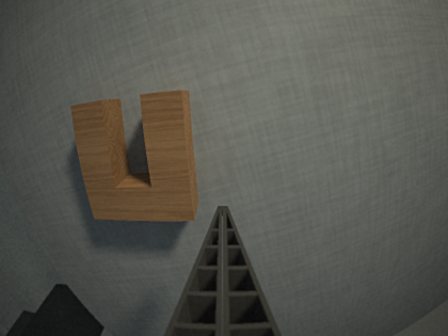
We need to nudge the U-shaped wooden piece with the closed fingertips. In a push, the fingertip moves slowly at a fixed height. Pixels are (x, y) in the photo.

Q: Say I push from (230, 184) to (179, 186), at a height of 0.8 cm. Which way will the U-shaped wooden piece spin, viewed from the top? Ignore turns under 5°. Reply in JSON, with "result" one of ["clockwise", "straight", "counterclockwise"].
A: {"result": "clockwise"}
